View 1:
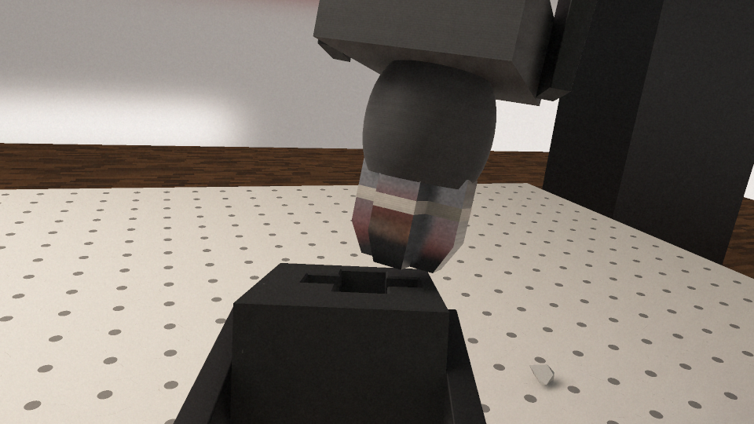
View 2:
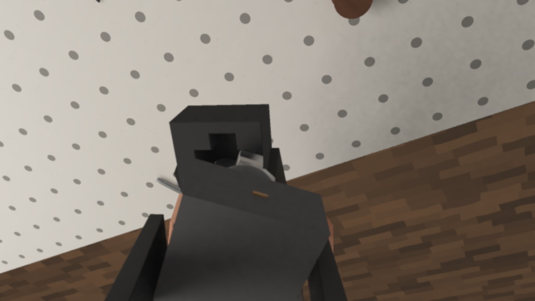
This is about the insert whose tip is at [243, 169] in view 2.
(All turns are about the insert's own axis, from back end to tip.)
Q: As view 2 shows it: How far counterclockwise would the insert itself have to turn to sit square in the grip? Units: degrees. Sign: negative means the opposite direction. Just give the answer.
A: 16.5

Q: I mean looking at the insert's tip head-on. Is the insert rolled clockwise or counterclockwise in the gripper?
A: counterclockwise

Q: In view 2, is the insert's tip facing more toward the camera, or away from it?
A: away
